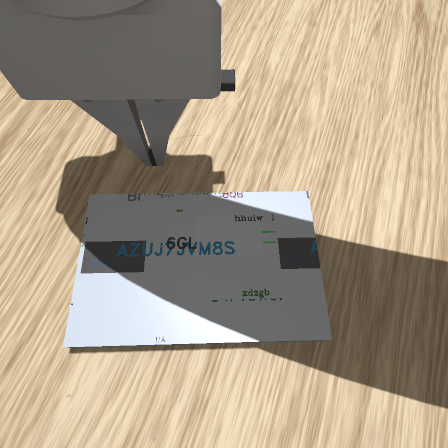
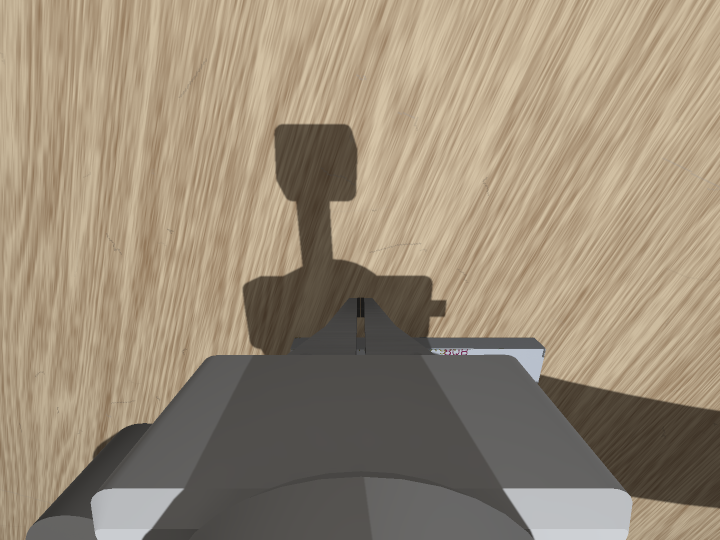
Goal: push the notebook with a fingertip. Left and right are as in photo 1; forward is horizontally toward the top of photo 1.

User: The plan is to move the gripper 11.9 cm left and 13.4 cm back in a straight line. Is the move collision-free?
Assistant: No
